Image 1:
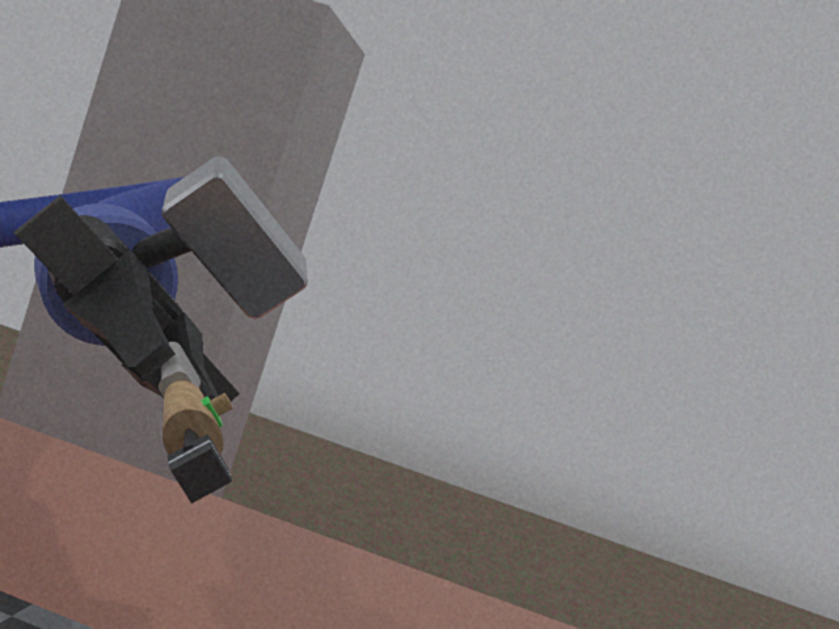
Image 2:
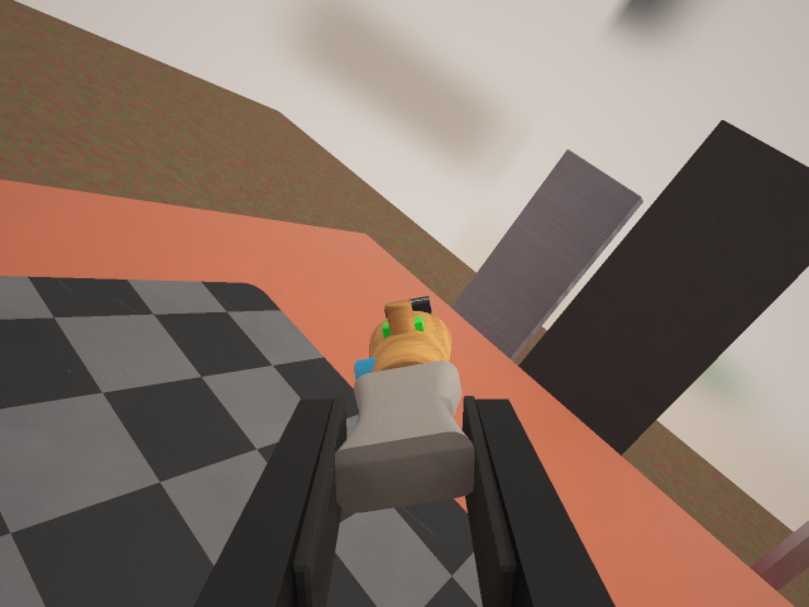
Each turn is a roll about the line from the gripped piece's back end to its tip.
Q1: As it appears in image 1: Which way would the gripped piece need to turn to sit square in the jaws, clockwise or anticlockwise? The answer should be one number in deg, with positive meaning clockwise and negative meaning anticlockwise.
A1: -11
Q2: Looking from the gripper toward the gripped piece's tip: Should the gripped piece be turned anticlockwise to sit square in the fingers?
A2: No
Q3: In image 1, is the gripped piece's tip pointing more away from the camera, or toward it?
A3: Toward
